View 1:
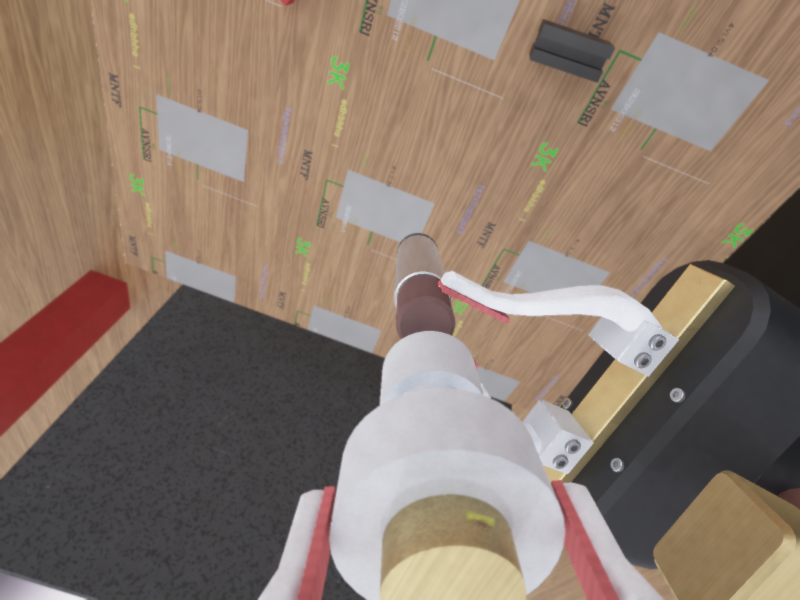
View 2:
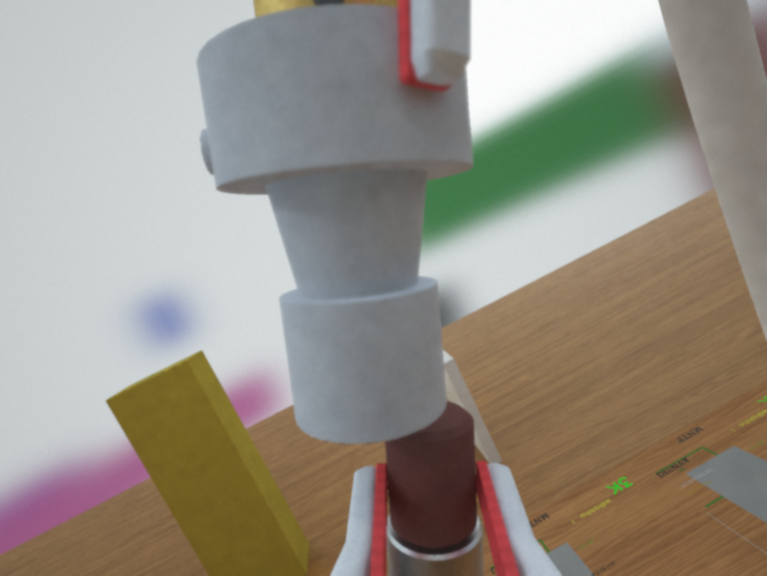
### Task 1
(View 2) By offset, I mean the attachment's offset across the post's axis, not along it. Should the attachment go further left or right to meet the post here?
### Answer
right

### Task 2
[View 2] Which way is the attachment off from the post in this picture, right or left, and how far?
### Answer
Left, 11.0 mm

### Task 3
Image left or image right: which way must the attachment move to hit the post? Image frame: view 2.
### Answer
Image right

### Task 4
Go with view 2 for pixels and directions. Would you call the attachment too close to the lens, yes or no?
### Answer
Yes

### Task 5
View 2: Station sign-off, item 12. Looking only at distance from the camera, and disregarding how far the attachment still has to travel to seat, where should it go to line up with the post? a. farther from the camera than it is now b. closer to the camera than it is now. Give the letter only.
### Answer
a

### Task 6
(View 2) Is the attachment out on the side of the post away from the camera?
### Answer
No

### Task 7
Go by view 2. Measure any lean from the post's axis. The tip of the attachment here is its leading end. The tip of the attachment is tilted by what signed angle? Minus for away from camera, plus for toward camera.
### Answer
-2°

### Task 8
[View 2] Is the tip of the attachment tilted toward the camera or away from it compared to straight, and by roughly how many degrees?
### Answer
Away from the camera, 2°

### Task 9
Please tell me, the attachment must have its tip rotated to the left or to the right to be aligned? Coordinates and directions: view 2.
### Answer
To the left.

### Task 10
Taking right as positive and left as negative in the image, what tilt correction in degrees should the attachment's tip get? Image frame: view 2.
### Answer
-2°
